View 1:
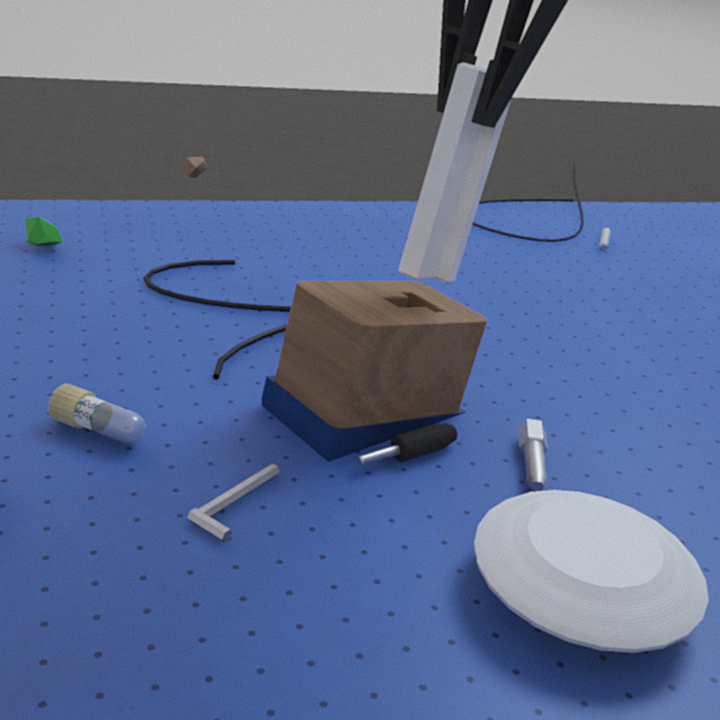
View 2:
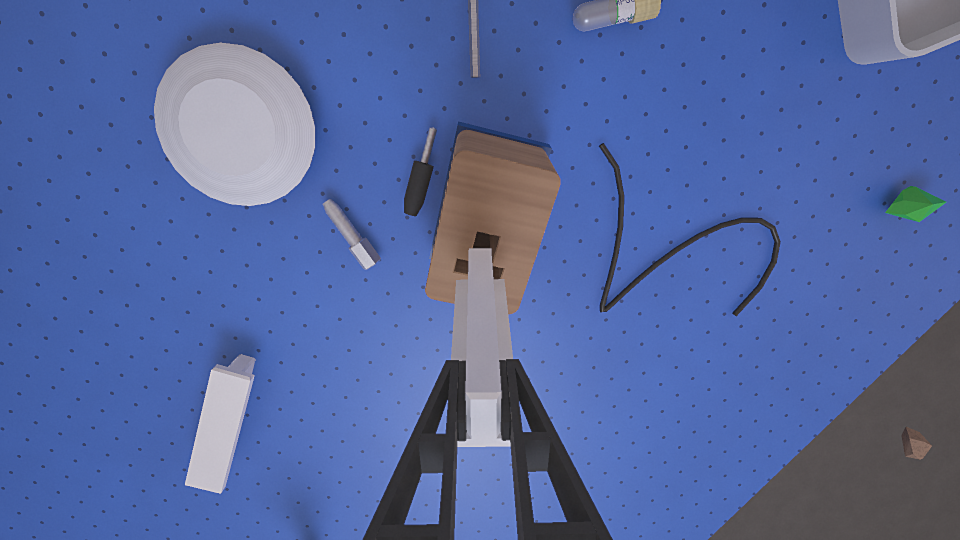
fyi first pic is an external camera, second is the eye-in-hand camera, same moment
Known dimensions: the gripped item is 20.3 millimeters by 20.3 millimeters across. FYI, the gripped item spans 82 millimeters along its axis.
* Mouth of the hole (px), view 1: [410, 301]
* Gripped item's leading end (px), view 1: [420, 275]
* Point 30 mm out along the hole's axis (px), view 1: [430, 230]
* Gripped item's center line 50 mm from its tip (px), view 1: [457, 152]
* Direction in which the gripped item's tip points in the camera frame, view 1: [-0.26, 0.91, 0.32]
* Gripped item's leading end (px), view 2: [480, 268]
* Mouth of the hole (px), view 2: [482, 256]
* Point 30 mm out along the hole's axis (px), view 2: [483, 290]
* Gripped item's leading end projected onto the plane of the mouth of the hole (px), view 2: [479, 256]
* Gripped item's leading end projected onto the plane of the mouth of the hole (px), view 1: [412, 302]
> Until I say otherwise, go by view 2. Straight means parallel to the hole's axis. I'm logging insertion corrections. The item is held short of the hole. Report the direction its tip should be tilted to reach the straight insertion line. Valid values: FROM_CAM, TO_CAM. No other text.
FROM_CAM
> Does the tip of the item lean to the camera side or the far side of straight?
It leans to the camera side, by 2°.
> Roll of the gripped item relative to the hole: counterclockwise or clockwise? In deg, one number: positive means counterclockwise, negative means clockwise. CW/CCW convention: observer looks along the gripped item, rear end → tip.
14
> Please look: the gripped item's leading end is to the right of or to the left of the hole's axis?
Left
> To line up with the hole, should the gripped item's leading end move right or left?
Right
